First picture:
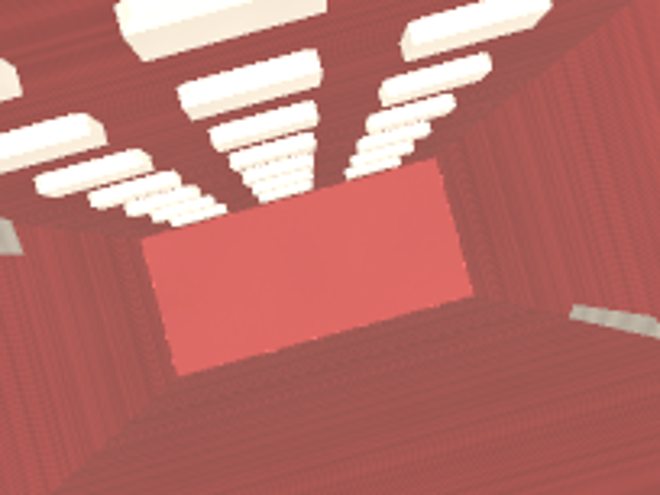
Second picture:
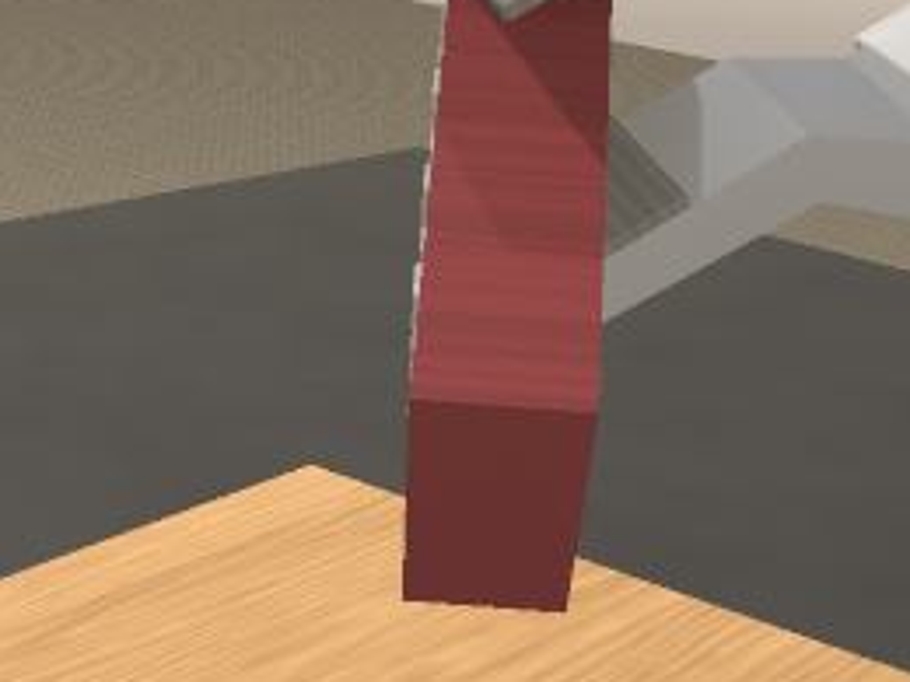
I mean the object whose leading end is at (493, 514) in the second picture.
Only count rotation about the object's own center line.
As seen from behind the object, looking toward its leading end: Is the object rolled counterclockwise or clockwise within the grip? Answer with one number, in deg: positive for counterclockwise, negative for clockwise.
+15
